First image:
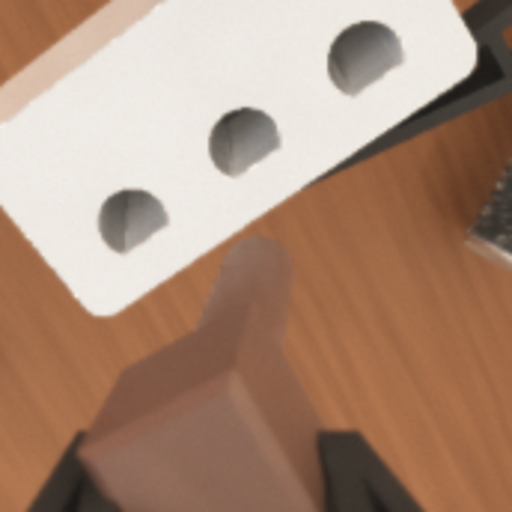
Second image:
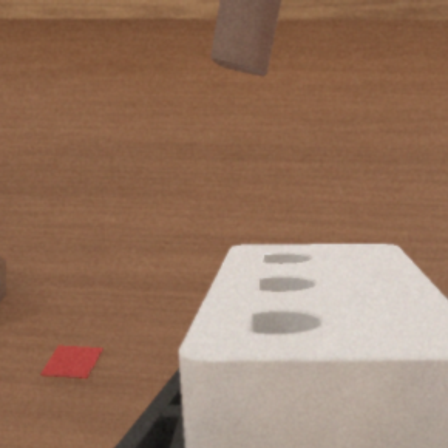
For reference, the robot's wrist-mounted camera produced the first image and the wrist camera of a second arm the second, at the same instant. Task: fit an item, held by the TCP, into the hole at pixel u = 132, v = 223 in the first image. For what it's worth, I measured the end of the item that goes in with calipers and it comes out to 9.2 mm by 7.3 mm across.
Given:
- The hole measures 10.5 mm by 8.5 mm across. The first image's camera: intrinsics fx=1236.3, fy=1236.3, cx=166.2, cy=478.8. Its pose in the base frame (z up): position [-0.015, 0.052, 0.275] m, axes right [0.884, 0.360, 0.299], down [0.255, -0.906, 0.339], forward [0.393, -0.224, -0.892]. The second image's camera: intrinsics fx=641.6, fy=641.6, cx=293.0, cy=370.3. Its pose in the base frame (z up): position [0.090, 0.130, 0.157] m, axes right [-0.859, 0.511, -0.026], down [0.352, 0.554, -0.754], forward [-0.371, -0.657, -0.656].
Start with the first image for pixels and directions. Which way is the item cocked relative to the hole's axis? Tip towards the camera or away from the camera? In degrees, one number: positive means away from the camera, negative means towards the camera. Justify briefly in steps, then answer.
Tip at (257, 272)
50 mm back along its center line: (226, 390)
If it were straight, that would be at (293, 484)
The difference has a component of 91.2 px towards the camera
At about 9.61 px/mm, that's 91.2 / 9.61 = 9.5 mm
Its tail end leans asin(9.5 / 50) = 11° that way, so its tip points away from the camera
Answer: 11
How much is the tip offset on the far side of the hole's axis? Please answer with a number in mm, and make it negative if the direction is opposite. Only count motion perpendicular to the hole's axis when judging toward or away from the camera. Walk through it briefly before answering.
The first image: tip at (257, 272), hole at (132, 223)
The second image: tip at (234, 68), hole at (281, 257)
Let g be the gap along the axis, d the offset away from the first image's camera, and s the offset to the right in the first image
s ≈ 16.6 mm
In the first image it looks 5.0 mm out along the axis: 0.35 g + 0.93 d - 0.12 s = 5.0
In the second image it looks 25.6 mm out along the axis: 0.98 g + 0.1 d - 0.15 s = 25.6
Solving: g = 29.0 mm, d = -3.4 mm
Answer: -3.4
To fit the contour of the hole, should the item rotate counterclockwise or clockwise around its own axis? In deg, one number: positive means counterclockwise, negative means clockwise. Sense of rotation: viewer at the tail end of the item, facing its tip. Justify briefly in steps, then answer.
Across its tip, its midline runs from (226, 290) to (290, 254)
Matched to the hole, that would run from (227, 292) to (288, 252)
So it's rolled about 5° clockwise
Answer: 5
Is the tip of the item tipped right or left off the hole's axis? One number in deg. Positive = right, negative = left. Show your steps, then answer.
Tip at (257, 272)
50 mm back along its center line: (226, 390)
If it were straight, that would be at (293, 484)
The difference has a component of 64.5 px left
At about 11.14 px/mm, that's 64.5 / 11.14 = 5.8 mm
Its tail end leans asin(5.8 / 50) = 7° that way, so its tip points right
Answer: 7
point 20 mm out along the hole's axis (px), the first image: (129, 276)
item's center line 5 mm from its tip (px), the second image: (241, 28)
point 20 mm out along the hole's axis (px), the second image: (280, 137)
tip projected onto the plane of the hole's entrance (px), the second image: (240, 277)
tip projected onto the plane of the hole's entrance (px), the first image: (244, 195)
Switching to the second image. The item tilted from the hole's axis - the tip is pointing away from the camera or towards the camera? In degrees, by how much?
away, 1°
